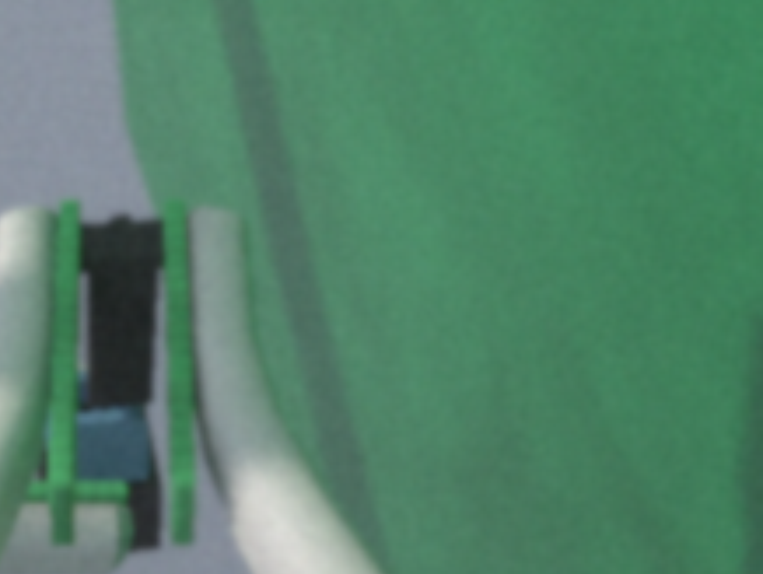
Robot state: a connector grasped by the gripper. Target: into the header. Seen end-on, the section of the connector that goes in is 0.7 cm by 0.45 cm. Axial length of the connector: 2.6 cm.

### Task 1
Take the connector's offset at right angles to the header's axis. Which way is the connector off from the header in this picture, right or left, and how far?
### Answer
Right, 2.6 mm
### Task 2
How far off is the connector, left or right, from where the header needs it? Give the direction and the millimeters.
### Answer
2.6 mm right
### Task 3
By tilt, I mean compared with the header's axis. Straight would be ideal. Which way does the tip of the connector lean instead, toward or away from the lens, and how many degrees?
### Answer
Away from the lens, 5°
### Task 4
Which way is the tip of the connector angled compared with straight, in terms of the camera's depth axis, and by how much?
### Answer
Away from the camera, 5°
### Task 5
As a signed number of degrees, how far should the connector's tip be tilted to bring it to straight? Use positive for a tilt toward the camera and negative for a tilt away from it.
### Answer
+5°
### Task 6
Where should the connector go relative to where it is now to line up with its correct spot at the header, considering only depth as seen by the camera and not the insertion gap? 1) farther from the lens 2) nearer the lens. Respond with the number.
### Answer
1
